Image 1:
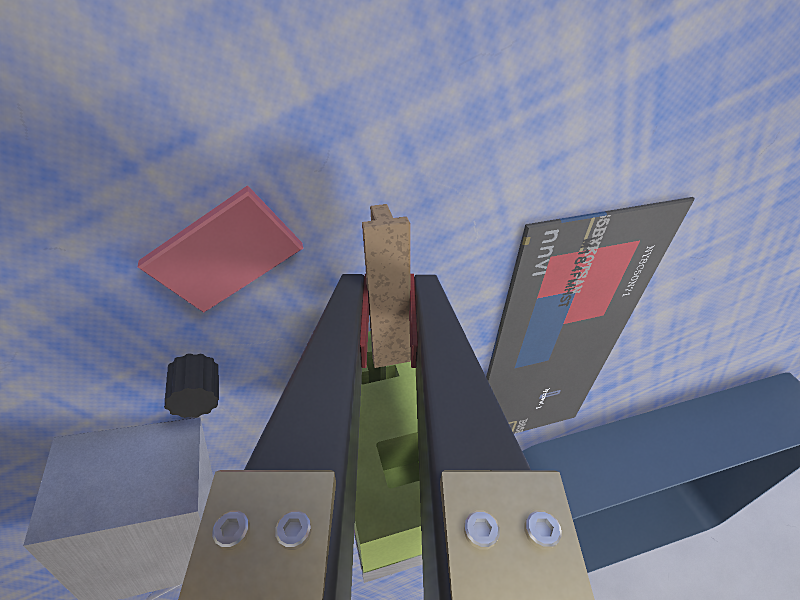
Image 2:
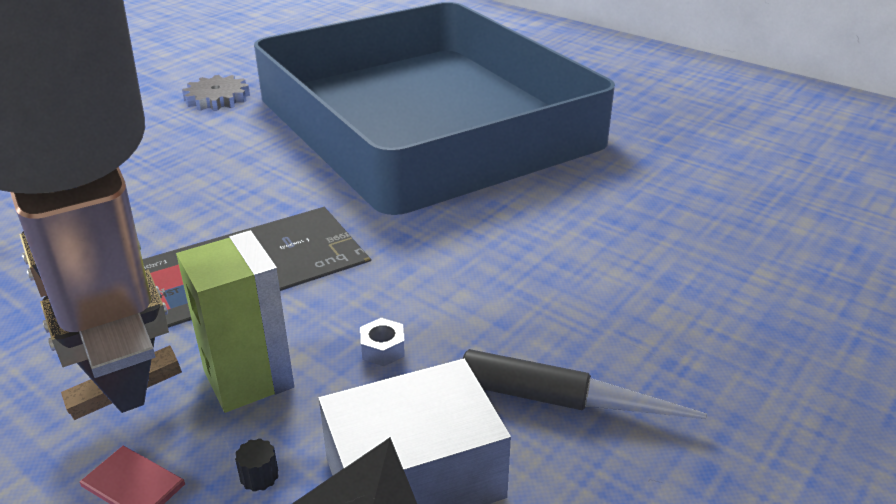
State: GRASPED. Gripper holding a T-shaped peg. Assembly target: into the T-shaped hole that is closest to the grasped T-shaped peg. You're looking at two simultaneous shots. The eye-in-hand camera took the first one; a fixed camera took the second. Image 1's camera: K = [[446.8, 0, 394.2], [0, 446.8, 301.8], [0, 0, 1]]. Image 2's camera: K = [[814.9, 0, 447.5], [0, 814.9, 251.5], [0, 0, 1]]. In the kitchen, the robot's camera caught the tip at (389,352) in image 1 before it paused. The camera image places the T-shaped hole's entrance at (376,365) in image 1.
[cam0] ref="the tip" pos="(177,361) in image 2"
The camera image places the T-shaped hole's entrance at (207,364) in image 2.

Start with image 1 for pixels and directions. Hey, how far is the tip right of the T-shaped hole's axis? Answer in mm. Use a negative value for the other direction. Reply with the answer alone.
4.0

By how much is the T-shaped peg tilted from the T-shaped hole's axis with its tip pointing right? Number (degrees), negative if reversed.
2.0

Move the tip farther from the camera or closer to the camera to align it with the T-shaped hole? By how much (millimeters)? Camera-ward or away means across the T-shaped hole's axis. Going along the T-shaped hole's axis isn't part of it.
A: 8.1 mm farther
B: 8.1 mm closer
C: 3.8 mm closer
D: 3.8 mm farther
D

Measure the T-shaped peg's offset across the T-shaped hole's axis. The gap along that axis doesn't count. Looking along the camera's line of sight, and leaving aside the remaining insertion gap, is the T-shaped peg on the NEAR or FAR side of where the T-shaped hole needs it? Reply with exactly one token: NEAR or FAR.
NEAR

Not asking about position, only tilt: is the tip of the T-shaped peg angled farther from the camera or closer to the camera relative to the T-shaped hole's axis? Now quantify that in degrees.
5.6° closer

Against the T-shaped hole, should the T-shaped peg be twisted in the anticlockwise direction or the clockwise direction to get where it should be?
anticlockwise

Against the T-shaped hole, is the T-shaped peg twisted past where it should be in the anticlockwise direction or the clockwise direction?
clockwise
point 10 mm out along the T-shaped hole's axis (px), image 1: (375,345)
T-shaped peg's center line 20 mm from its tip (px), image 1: (386,299)
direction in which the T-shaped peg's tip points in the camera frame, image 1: [0.03, 0.78, 0.63]
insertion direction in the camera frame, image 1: [-0.01, 0.71, 0.70]
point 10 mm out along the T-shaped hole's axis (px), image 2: (183,372)
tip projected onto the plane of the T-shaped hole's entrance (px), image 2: (203,352)
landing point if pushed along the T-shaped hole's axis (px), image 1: (389,375)
